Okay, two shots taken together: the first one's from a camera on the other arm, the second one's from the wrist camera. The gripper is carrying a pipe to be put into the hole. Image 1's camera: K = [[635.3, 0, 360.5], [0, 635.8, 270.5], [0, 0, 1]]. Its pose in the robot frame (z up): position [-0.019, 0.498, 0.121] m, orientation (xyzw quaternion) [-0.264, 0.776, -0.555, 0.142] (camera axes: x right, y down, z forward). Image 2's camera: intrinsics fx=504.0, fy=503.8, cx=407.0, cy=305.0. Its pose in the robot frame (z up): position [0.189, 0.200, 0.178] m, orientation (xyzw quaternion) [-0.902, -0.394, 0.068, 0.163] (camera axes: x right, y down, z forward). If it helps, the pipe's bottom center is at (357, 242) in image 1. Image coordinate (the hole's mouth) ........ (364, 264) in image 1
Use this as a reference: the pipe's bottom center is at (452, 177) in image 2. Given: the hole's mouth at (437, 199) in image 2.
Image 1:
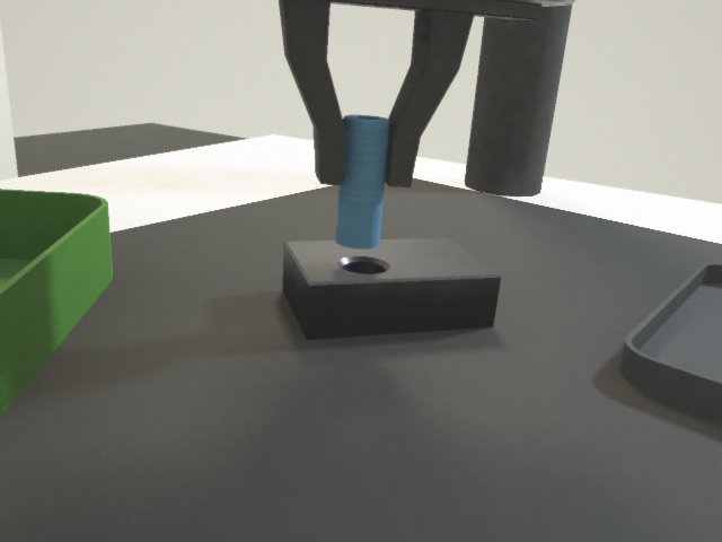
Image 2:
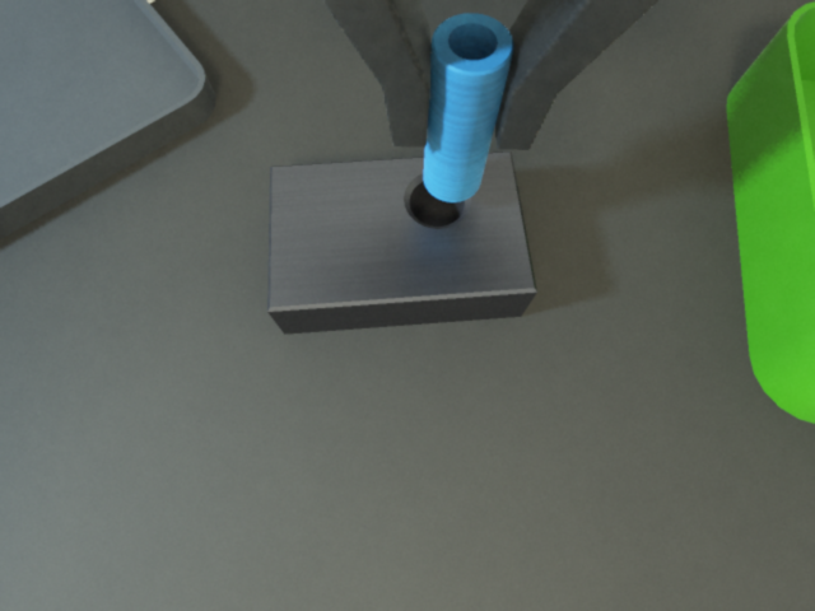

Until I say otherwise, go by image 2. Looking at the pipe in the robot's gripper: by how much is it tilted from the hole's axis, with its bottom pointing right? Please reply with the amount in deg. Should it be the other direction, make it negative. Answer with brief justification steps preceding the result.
Bottom at (452, 177)
50 mm back along its center line: (471, 53)
If it were straight, that would be at (471, 53)
The difference has a component of 0.0 px right
At about 4.22 px/mm, that's 0.0 / 4.22 = 0.0 mm
Its upper end leans asin(0.0 / 50) = 0° that way
So: 0
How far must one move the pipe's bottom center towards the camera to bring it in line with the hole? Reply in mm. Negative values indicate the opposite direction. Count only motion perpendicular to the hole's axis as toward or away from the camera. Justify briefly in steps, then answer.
Image 2: bottom at (452, 177), hole at (437, 199)
Image 1: bottom at (357, 242), hole at (364, 264)
Let g be the gap along the axis, d the offset away from image 2's camera, and s the offset to the right in image 2
s ≈ 4.0 mm
In image 2 it looks 7.6 mm out along the axis: 0.54 g + 0.84 d - 0.02 s = 7.6
In image 1 it looks 9.7 mm out along the axis: 0.94 g - 0.33 d - 0.04 s = 9.7
Solving: g = 11.2 mm, d = 2.0 mm
So: 2.0
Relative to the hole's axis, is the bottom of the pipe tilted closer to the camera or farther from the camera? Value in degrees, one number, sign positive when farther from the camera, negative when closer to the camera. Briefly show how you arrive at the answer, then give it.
If it were straight, the pipe would be seen about 35° from end-on
It's seen about 35° from end-on
Its upper end leans 35 - 35 = 0°
So: 0
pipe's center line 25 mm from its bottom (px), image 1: (361, 185)
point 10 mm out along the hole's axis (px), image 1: (365, 243)
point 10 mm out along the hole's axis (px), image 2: (439, 182)
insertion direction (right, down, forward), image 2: [-0.01, 0.35, 0.94]
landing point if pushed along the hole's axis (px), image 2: (449, 195)
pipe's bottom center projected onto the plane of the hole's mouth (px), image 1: (355, 266)
